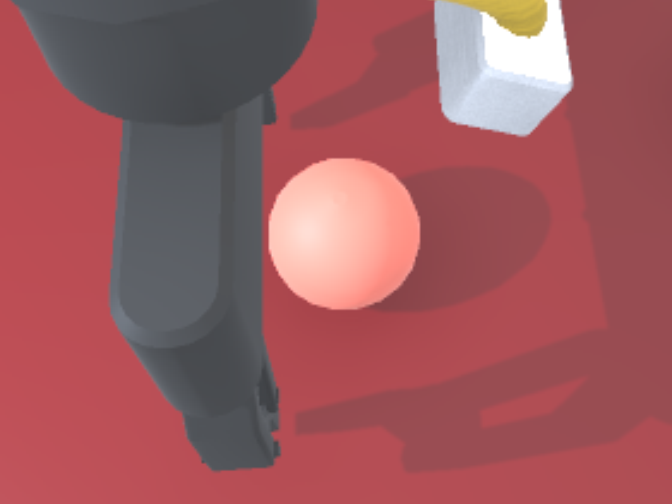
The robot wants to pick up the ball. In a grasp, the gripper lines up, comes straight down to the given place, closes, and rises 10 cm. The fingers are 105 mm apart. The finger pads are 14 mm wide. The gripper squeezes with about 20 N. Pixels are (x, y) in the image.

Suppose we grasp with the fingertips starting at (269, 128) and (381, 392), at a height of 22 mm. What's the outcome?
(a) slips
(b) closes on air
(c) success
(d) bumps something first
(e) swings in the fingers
c
